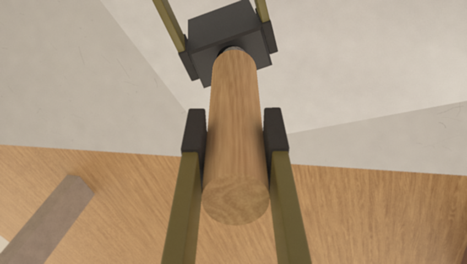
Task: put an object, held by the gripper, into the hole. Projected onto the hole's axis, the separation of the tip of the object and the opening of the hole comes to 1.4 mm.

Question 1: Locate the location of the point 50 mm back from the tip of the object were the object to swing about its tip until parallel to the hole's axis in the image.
[246, 106]
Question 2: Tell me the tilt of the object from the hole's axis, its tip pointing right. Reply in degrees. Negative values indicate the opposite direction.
4
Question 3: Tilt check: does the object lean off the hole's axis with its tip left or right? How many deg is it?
right, 4 deg
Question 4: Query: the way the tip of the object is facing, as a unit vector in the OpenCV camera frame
[0.00, -0.49, 0.87]
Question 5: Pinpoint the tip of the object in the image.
[234, 59]
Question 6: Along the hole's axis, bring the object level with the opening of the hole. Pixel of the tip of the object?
[234, 58]
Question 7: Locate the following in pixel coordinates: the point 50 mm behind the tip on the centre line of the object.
[234, 92]
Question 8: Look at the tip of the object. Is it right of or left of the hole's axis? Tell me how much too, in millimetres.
right, 2 mm
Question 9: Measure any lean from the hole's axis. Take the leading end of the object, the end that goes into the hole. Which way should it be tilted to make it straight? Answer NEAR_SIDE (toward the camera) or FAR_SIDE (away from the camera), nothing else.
NEAR_SIDE
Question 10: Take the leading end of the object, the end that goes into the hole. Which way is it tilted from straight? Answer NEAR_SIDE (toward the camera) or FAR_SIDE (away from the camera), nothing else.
FAR_SIDE
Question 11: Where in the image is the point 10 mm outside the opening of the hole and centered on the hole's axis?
[232, 66]
